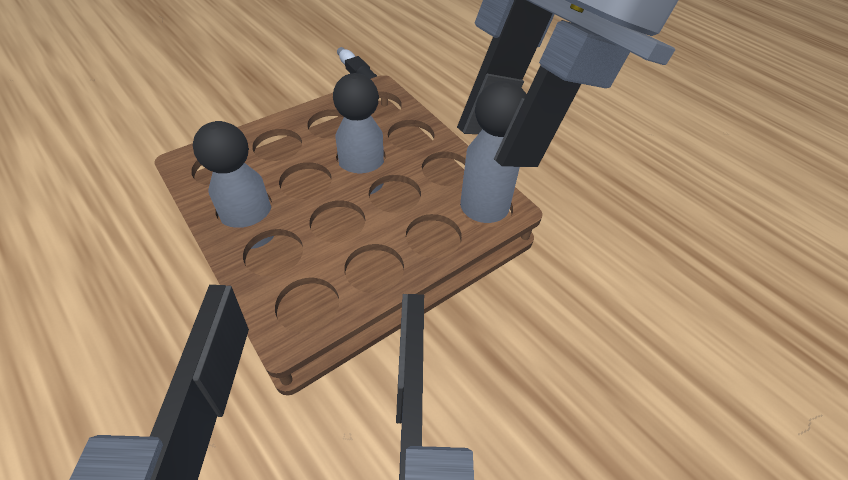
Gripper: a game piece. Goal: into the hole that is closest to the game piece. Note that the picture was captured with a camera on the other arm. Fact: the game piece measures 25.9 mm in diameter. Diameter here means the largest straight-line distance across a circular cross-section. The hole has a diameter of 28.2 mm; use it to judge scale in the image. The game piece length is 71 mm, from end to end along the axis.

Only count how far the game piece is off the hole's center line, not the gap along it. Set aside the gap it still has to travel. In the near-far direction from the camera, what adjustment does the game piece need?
Move it farther from the camera.
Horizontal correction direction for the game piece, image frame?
right
